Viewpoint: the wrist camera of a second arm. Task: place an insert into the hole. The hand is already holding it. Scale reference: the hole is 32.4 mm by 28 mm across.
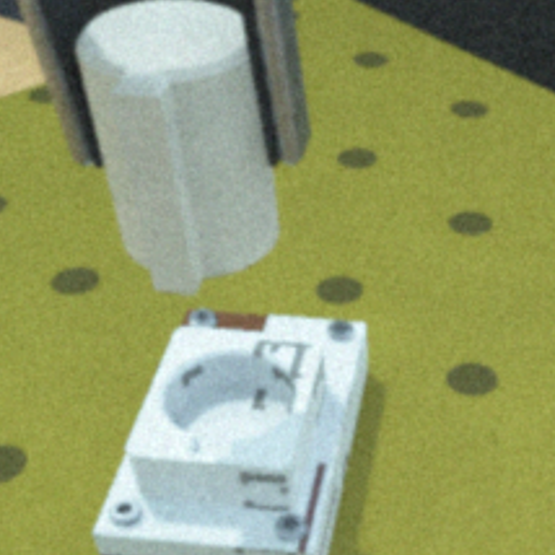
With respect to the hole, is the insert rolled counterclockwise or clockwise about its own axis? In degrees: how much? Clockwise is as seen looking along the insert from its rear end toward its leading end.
0°

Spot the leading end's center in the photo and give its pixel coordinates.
(202, 238)

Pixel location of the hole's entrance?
(229, 392)

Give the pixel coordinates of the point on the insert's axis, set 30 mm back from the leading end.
(172, 60)

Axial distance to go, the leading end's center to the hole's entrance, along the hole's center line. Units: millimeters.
35.0 mm

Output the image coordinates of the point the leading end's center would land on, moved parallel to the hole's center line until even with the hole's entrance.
(229, 392)

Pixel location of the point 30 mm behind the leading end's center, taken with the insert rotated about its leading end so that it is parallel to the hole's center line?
(171, 60)
